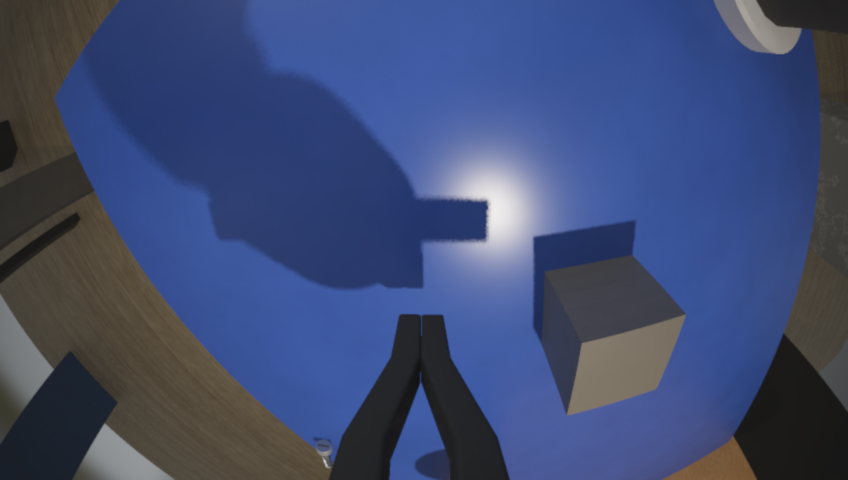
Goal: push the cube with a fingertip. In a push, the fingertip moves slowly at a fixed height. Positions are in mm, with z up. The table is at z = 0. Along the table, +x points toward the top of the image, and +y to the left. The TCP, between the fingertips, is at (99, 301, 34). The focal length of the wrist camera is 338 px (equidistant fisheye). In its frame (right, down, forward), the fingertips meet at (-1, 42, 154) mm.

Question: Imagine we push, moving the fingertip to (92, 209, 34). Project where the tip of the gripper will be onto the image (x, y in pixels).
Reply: (597, 331)

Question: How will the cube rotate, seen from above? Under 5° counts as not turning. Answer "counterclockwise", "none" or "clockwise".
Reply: clockwise
